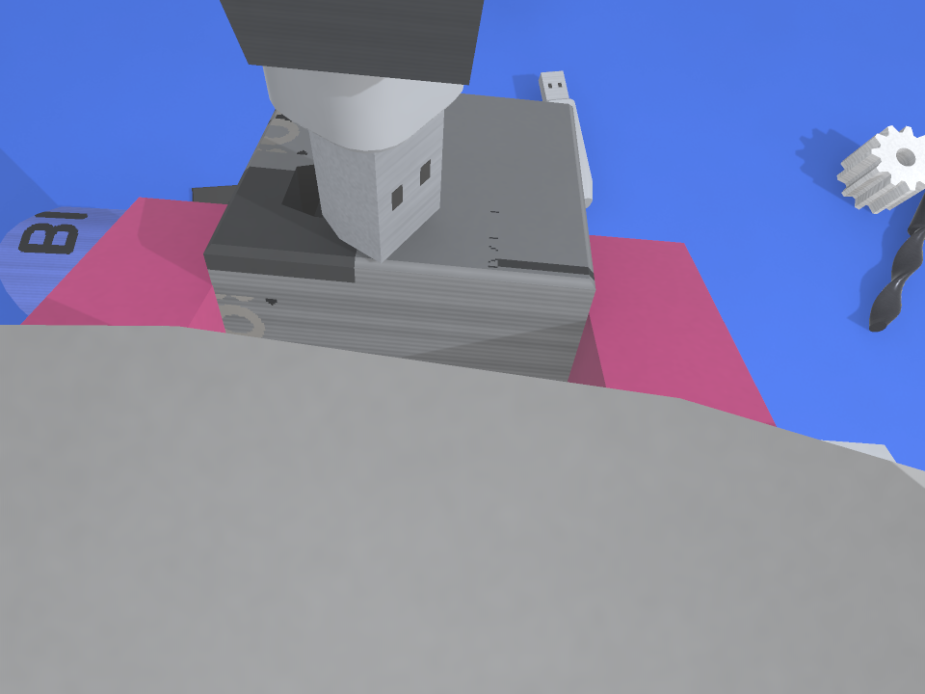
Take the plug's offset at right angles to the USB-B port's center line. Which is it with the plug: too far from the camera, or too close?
Too close to the camera, 5.5 mm.

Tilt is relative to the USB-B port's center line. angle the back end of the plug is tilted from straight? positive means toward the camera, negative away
+8.0°

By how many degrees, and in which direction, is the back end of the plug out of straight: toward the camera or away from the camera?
8.0°, toward the camera

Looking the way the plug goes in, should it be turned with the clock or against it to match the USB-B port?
Against it

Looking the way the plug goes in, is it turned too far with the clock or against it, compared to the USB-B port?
With it

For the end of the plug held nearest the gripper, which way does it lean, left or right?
left

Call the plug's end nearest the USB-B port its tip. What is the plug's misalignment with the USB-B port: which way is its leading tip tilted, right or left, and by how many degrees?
Right, 1.9 degrees

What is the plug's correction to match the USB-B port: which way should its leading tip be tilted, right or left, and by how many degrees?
Left, 1.9 degrees

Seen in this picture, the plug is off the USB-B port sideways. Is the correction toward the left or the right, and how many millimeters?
Toward the left, 3.7 mm

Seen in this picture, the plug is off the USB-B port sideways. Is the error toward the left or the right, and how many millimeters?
Toward the right, 3.7 mm
